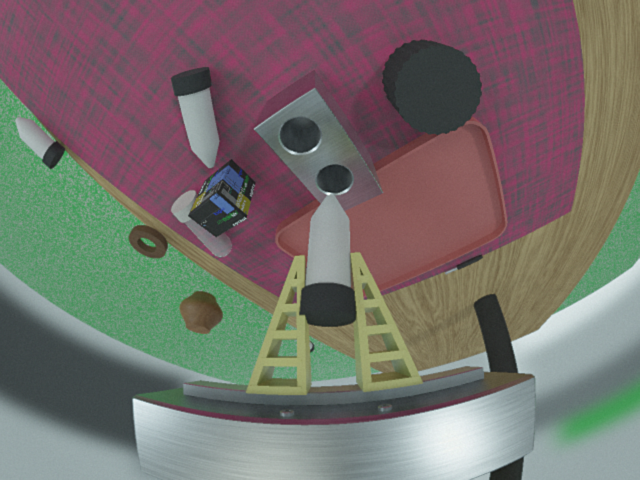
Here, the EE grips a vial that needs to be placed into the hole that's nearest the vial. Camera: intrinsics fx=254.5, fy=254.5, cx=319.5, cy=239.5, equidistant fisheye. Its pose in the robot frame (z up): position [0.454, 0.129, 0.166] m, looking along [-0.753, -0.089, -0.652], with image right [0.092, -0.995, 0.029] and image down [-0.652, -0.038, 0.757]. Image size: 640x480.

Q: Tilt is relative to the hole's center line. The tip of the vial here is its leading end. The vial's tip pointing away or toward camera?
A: toward
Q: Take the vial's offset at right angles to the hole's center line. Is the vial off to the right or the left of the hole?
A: It's off to the left.
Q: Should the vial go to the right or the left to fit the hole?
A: It should go to the right.
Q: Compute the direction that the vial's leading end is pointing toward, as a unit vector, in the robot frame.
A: [0.11, -0.07, -0.99]
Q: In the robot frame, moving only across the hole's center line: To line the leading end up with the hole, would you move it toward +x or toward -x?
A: +x
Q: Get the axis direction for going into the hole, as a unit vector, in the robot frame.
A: [0.00, 0.00, -1.00]
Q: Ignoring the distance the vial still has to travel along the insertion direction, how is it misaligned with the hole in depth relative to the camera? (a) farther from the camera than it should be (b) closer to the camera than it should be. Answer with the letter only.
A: a
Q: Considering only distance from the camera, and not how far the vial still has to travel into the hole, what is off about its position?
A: It is too far from the camera
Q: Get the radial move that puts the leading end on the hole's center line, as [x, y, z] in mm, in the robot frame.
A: [7.4, -1.8, 0.0]
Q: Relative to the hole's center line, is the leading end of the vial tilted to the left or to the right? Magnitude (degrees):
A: 5° right
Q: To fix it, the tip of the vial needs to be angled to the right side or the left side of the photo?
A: It needs to be angled to the left side.
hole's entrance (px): (334, 180)
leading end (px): (330, 197)
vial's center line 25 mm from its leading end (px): (329, 231)
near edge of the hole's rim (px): (333, 165)
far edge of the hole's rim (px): (336, 194)
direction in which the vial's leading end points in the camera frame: [0.05, -0.82, 0.57]
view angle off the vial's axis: 45°
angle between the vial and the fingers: 12°
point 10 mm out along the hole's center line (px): (335, 191)
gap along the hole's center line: 6.7 mm
